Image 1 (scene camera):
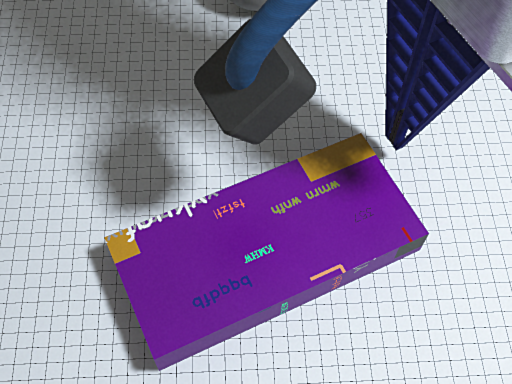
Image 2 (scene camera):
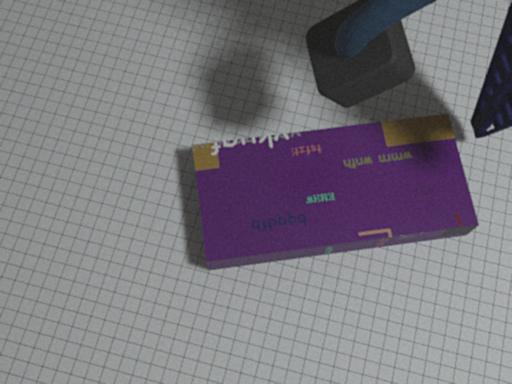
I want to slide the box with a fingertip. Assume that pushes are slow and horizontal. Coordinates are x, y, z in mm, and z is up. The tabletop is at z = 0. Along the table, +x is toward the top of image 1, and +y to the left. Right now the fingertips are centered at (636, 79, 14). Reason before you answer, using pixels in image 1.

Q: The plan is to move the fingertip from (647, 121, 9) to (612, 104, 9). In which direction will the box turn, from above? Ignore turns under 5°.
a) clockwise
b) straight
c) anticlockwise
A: Center of mass: (266, 244)
Path: (319, 131) to (352, 183)
Looking along the push, its line passes 61 mm left of the center of mass.
Pushing on the left turns it clockwise.
Answer: a
